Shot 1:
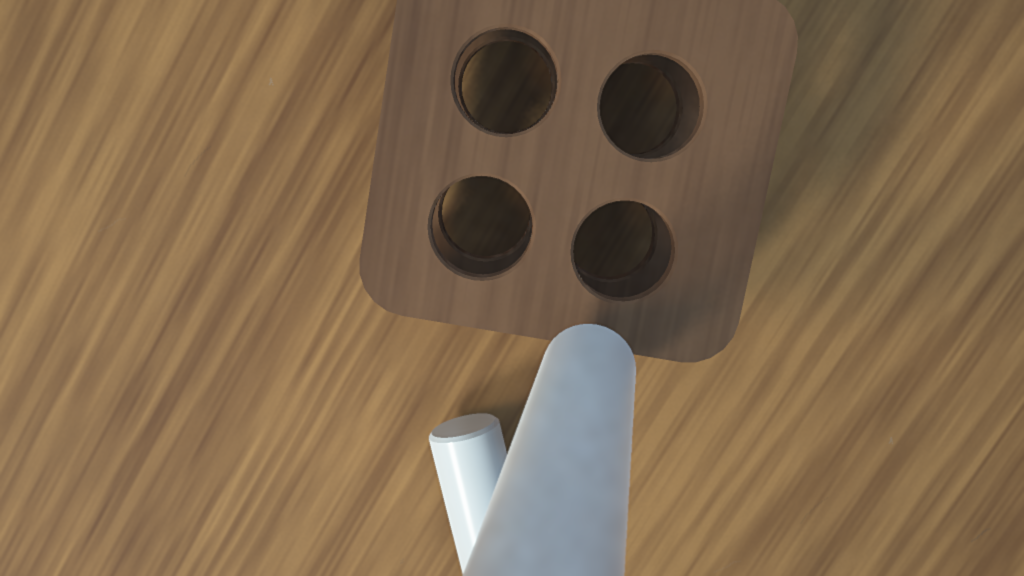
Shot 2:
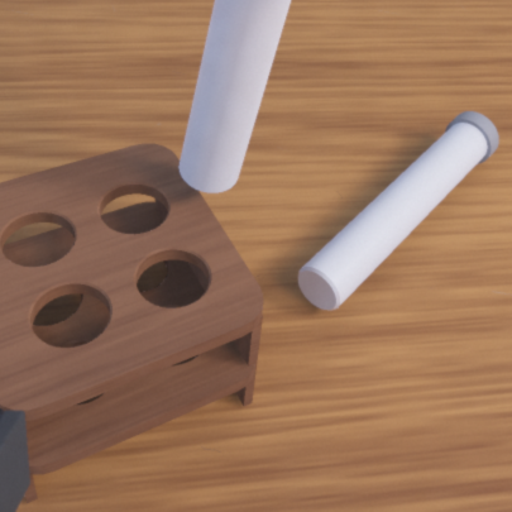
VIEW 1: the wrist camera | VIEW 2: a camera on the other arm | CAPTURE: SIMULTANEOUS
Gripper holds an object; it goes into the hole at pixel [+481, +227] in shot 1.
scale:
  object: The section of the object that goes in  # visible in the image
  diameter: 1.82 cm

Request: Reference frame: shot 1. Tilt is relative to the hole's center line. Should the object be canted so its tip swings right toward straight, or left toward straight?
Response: Left

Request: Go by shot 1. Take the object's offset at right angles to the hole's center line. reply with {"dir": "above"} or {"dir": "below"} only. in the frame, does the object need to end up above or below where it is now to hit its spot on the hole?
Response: {"dir": "above"}

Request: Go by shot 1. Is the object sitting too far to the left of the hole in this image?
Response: No

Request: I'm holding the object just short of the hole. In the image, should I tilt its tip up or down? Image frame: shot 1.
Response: Down

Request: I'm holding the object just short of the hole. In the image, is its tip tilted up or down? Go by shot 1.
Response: Up

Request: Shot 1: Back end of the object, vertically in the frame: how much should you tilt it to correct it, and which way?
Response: 4°, up
